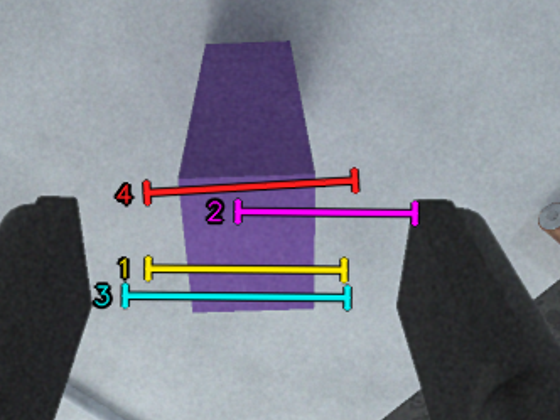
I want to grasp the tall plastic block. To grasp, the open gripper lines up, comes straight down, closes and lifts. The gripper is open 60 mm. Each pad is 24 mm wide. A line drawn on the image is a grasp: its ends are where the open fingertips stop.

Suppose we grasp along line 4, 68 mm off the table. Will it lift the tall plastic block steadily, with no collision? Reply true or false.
true
